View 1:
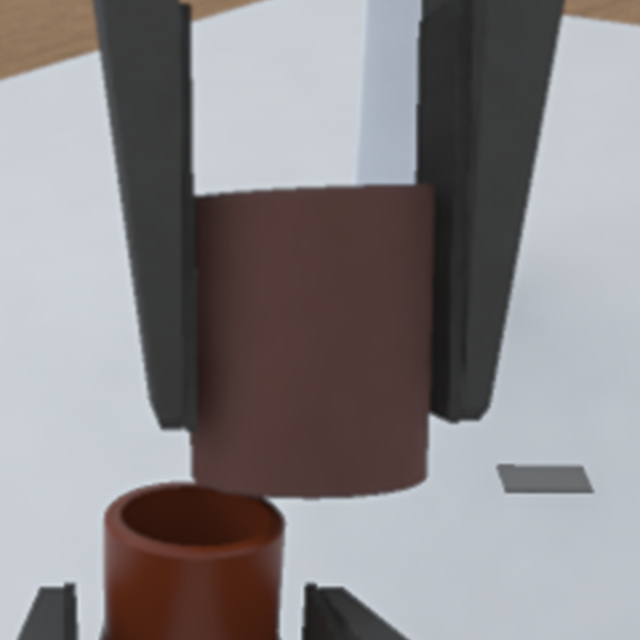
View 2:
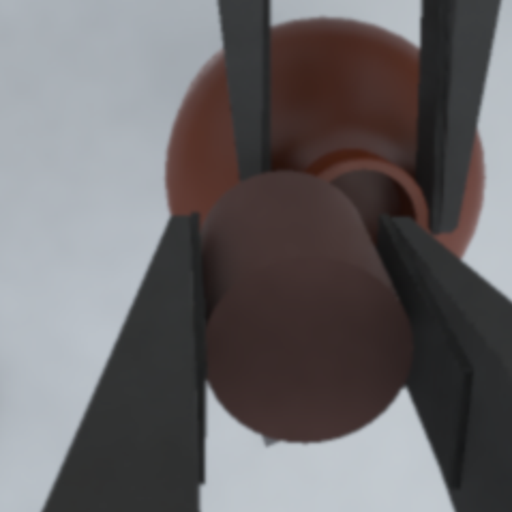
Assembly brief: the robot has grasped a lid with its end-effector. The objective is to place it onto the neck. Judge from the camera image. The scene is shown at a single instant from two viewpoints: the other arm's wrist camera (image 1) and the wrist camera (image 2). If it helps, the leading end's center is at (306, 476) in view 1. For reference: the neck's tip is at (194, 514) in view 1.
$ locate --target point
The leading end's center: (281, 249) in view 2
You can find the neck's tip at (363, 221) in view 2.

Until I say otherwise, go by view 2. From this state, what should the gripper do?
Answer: Tilt the lid's back end 12° toward the top of the picture, pivoting on its leading end. Shift the lid 0.0120 m to the right and 0.0038 m toward the top of the picture. Then guide it straight on.
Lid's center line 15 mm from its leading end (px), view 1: (307, 331)
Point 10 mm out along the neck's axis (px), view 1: (196, 422)
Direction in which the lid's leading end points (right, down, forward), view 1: [0.04, 0.98, 0.19]
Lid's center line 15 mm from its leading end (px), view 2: (293, 297)
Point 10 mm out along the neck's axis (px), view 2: (376, 234)
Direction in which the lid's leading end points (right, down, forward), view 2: [0.03, -0.29, 0.96]
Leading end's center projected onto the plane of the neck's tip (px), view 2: (280, 245)
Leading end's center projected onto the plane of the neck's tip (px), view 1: (305, 498)

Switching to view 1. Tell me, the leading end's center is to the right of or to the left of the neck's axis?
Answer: Right

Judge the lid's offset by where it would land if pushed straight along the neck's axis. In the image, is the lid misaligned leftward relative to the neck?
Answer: No
